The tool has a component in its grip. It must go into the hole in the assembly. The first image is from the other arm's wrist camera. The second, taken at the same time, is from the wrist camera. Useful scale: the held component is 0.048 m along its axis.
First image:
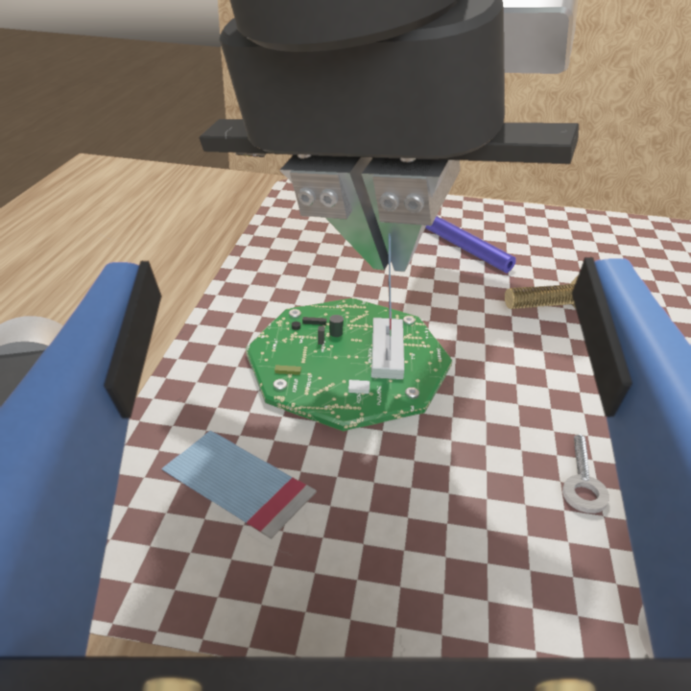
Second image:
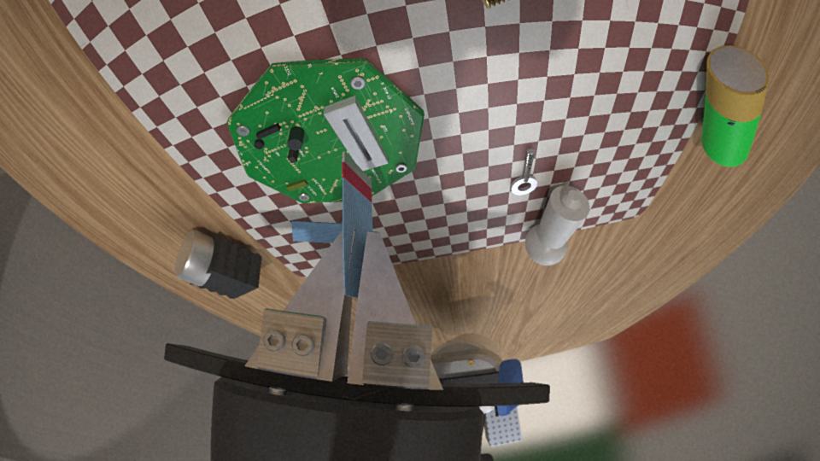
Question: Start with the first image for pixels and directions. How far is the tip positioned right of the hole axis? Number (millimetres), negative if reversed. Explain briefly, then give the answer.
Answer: Tip at (390,315), hole at (388,342)
Gap along the axis ≈ 13.3 mm
Pushed straight in, it lands at (387,342)
Its miss has a component of 0.6 px left
Scale that way ≈ 2.44 px/mm
Offset = 0.6 / 2.44 = 0.2 mm
=> -0.2
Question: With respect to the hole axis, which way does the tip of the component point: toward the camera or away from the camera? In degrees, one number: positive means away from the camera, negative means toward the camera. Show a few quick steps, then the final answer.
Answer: If it were straight, the component would be seen about 56° from end-on
It's seen about 45° from end-on
Its tail end leans 56 - 45 = 11° toward the camera, so its tip points away from the camera
=> 11
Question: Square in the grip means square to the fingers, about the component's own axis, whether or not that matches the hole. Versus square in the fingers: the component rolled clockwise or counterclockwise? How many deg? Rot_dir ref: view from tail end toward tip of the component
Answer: Counterclockwise, 20°
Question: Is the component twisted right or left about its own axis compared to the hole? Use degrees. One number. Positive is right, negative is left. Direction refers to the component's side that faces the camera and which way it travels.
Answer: 1
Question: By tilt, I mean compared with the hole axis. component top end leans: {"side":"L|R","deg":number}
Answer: {"side":"L","deg":4}
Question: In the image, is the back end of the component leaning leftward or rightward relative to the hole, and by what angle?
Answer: Leftward, 4°
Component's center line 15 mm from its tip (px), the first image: (389,287)
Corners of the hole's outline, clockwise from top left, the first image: (385,325), (390,325), (390,360), (385,359)
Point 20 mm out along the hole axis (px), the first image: (391,300)
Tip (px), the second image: (357,166)
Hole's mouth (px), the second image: (358,141)
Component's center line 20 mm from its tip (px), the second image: (358,217)
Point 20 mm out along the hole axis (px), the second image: (358,180)
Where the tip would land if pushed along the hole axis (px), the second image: (357,141)
